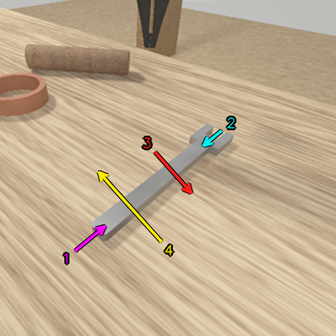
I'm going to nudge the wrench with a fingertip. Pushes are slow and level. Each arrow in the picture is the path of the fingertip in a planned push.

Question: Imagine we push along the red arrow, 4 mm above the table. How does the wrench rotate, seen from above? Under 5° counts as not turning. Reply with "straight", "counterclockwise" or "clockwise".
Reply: counterclockwise
